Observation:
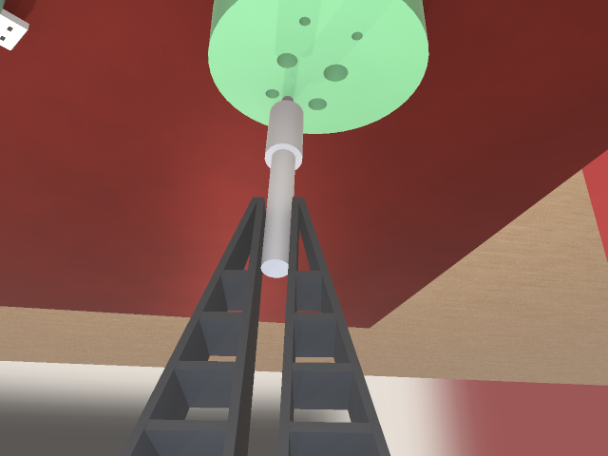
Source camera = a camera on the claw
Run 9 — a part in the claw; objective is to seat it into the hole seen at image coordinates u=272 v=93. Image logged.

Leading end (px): [287, 100]
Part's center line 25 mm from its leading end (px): [284, 143]
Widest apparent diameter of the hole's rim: 14 px
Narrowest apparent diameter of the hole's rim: 9 px
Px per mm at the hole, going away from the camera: 1.9
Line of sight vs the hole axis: 49.8°
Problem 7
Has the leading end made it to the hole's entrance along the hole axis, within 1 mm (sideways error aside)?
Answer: Yes
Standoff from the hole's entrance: 0.7 mm
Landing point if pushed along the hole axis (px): [287, 99]
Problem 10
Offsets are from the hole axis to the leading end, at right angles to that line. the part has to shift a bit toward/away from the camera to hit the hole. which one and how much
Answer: toward, 2.5 mm
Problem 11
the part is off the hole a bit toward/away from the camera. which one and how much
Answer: away, 2.5 mm
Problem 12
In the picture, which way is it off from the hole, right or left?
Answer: right
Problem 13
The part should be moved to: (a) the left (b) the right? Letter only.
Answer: a
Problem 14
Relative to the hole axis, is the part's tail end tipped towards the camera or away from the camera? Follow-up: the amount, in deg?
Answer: 17.7° towards
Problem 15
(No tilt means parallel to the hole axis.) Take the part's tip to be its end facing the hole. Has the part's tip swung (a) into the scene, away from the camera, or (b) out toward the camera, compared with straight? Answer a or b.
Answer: a
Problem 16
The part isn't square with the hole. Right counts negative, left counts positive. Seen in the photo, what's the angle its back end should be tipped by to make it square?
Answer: -2.0°
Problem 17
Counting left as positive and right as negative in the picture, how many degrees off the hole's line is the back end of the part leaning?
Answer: 2.0°
